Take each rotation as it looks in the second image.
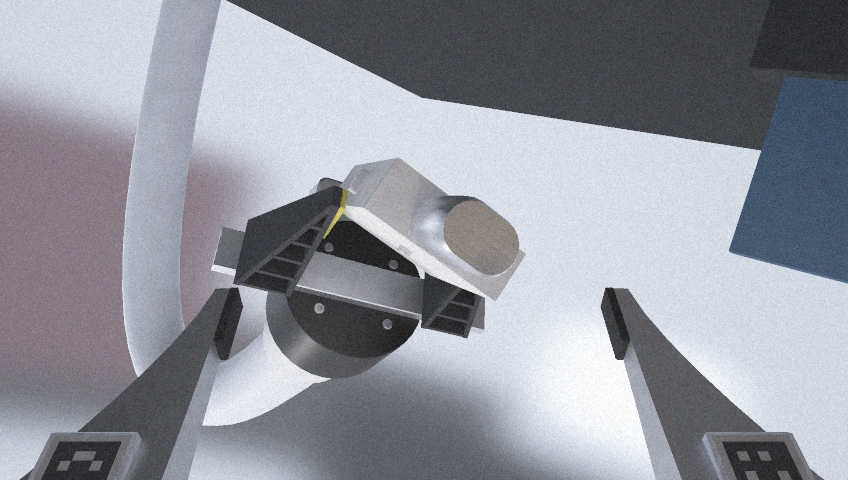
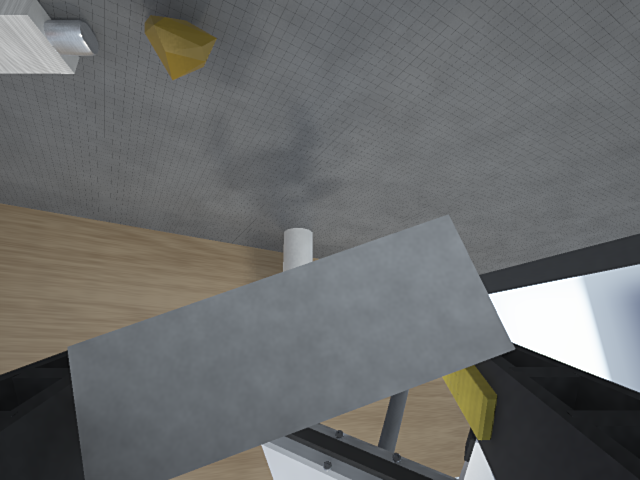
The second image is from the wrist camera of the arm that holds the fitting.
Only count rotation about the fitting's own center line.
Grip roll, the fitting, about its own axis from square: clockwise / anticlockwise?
anticlockwise
